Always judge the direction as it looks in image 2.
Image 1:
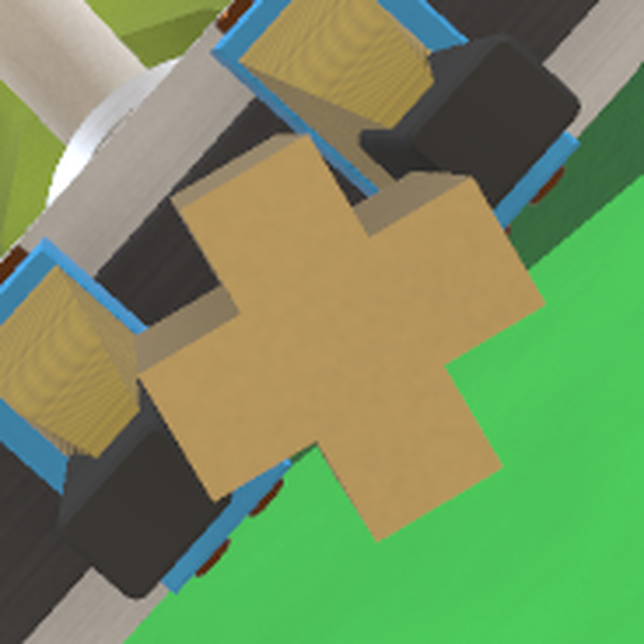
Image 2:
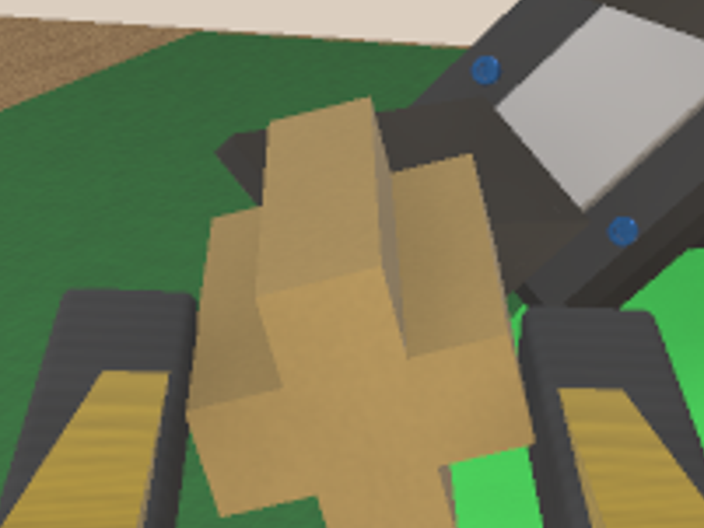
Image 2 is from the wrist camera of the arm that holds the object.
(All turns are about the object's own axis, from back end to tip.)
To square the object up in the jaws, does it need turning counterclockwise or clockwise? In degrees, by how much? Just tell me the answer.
17° clockwise
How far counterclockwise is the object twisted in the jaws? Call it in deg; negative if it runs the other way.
+17
